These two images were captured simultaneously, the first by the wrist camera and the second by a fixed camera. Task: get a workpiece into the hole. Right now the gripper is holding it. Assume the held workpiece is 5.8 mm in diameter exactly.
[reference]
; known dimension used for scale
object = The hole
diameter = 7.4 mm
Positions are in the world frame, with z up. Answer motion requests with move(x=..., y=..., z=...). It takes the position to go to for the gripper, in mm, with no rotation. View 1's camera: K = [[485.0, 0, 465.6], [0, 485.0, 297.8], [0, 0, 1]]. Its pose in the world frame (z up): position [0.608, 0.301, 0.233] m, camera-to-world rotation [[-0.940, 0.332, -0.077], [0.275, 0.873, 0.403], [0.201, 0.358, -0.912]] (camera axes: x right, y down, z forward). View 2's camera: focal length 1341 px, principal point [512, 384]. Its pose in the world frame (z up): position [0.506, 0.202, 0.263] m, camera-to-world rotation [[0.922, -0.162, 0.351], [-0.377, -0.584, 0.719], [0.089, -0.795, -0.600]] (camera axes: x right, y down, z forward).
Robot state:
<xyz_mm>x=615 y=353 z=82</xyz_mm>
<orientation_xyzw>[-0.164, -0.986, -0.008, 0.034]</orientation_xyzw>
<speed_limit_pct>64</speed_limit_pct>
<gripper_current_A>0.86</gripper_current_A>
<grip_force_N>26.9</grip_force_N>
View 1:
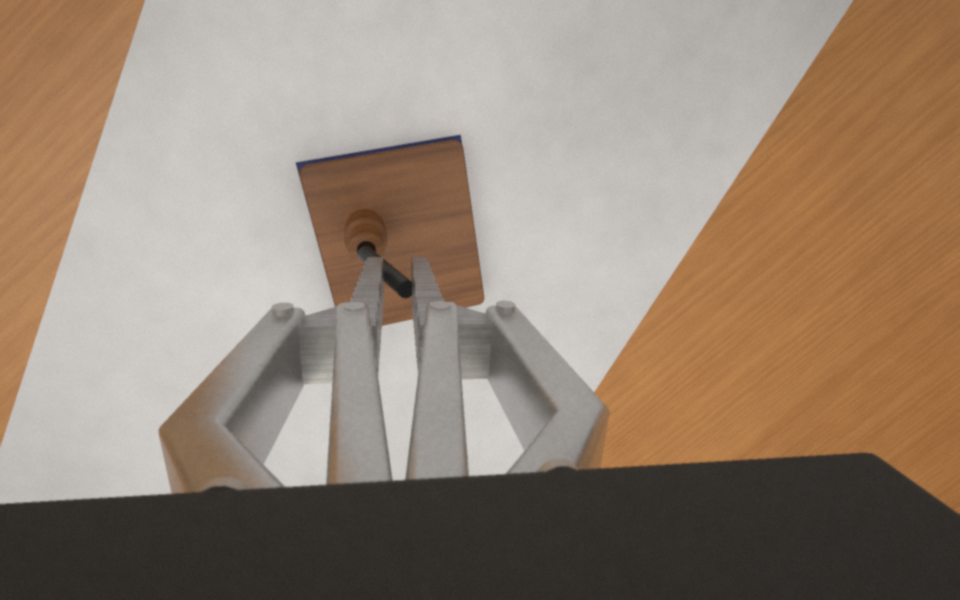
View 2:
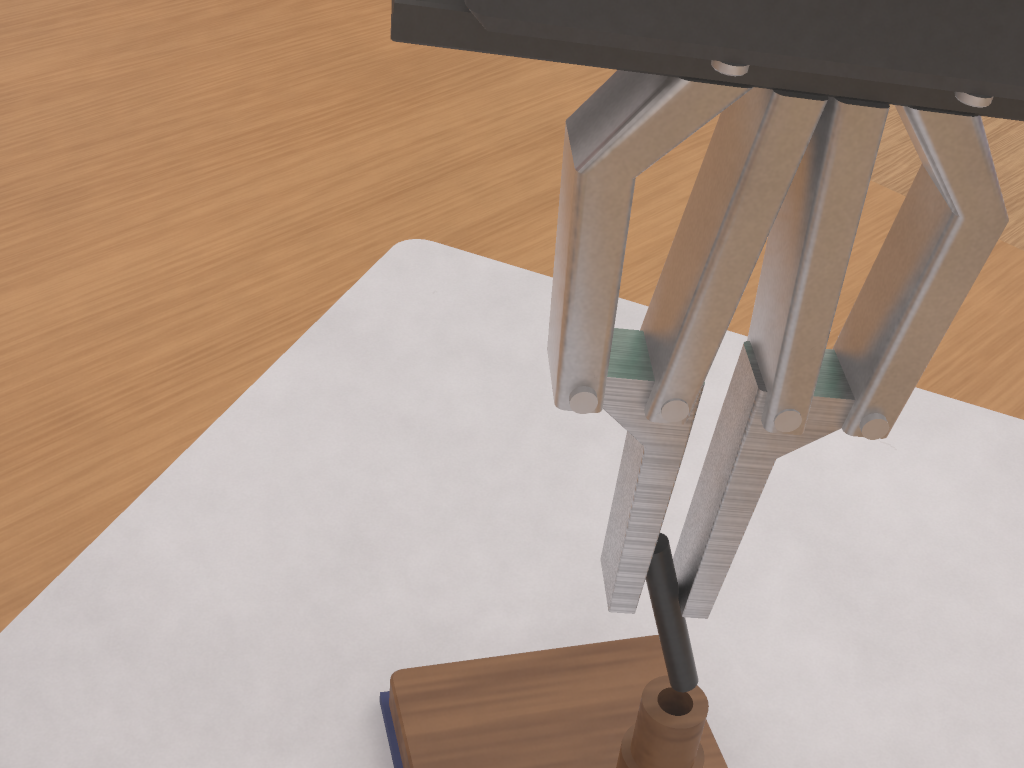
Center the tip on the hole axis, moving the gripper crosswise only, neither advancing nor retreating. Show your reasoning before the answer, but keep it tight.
Now at x=615 y=353 z=82
Move by x=0 y=1 z=0
x: 615 + 0 = 615
y: 353 + 1 = 354
z: 82 + 0 = 82
=> move(x=615, y=354, z=82)
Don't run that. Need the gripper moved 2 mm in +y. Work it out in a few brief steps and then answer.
Now at x=615 y=353 z=82
Move by x=0 y=2 z=0
x: 615 + 0 = 615
y: 353 + 2 = 355
z: 82 + 0 = 82
=> move(x=615, y=355, z=82)
